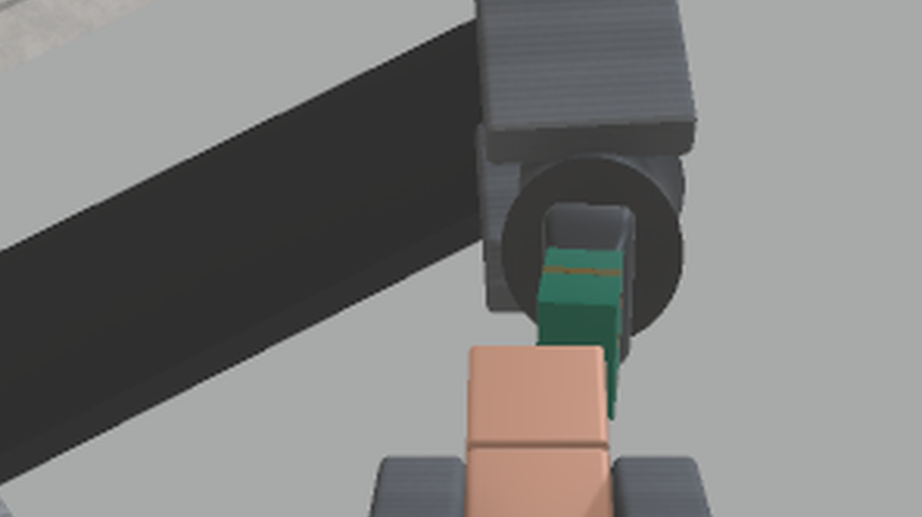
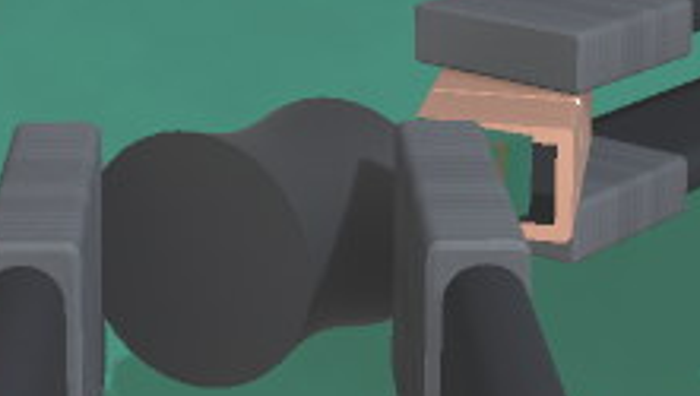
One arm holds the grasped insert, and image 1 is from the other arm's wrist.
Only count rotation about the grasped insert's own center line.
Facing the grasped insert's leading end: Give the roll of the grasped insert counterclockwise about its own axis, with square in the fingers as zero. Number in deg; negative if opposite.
3
